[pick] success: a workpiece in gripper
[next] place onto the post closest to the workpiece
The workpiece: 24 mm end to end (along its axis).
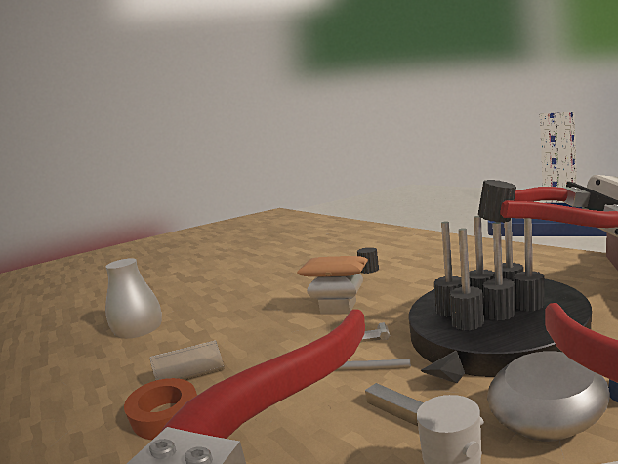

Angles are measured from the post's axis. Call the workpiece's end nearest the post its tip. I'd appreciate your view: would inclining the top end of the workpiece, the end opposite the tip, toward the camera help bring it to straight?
No
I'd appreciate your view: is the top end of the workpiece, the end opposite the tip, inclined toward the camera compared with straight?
Yes
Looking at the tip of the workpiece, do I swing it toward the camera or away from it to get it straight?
Toward
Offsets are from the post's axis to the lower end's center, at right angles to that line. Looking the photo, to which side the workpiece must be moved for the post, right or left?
Right
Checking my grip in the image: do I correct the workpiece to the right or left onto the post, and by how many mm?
Right, 1.5 mm
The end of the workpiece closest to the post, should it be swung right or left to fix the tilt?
It should be swung right.
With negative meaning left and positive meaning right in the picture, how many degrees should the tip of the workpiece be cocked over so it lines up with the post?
12°
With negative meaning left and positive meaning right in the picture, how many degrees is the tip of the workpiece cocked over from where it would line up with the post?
-12°
